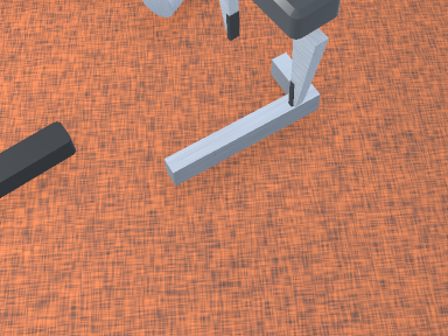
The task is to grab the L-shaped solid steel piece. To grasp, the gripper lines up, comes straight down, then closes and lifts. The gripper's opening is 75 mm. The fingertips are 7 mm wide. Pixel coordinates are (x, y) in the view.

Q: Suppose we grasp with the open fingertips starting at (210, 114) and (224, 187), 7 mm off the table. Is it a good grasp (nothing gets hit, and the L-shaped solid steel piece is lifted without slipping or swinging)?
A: No.
